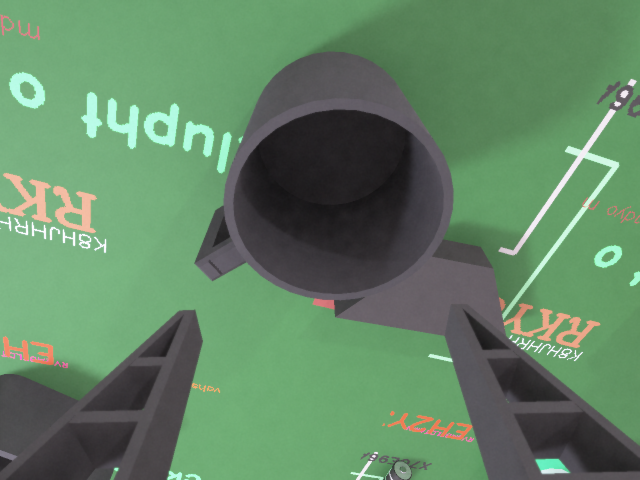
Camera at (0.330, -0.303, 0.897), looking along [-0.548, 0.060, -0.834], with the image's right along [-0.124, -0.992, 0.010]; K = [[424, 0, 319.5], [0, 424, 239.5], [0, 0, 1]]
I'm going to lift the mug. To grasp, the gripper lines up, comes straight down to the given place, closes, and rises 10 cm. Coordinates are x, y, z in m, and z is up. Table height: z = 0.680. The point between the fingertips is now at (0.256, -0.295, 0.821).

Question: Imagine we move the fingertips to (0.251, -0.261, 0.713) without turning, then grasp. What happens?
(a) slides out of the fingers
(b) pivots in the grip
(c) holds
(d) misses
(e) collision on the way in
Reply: c
